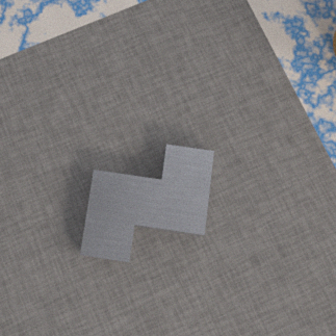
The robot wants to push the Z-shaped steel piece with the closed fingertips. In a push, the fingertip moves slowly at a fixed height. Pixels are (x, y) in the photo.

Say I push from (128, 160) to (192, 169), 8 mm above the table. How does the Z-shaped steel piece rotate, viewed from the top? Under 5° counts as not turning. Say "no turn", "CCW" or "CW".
CW
